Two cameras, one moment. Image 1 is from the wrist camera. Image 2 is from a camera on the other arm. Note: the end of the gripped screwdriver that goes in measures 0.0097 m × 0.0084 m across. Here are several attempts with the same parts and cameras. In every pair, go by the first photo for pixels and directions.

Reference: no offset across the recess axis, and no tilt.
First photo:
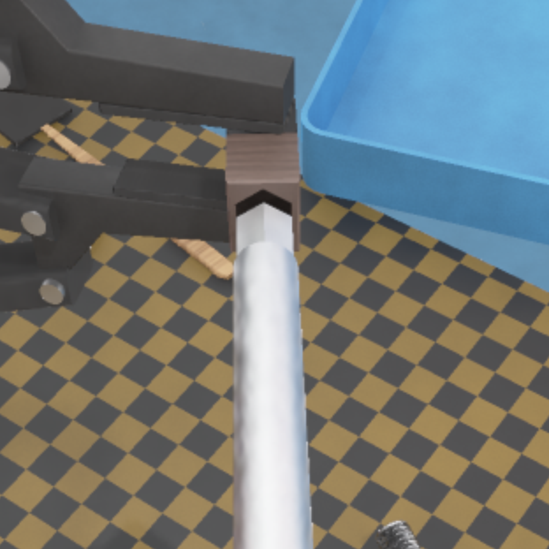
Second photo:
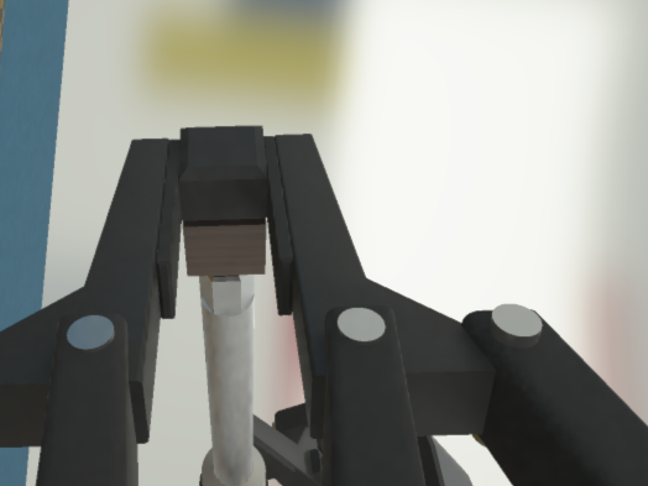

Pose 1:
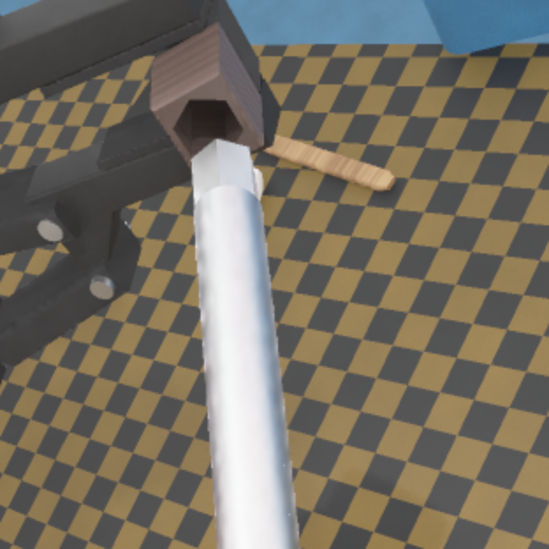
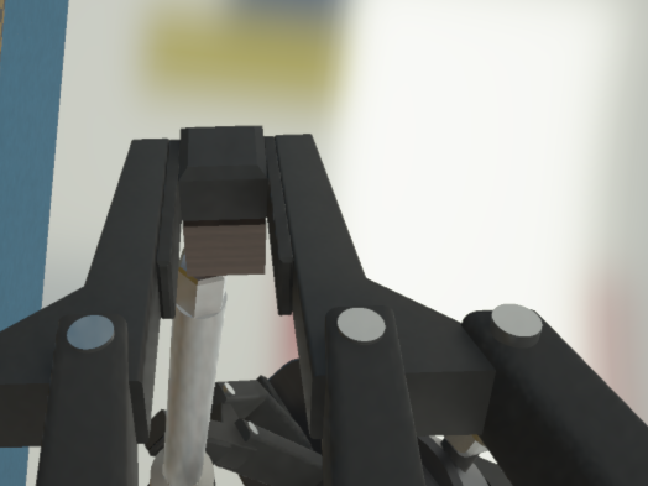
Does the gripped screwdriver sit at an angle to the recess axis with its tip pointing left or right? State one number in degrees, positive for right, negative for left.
-3

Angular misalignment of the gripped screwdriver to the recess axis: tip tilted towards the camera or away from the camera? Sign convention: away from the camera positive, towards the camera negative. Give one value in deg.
-5

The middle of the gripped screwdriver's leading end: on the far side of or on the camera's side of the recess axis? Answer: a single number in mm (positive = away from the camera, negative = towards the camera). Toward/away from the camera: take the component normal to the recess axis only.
+3.2
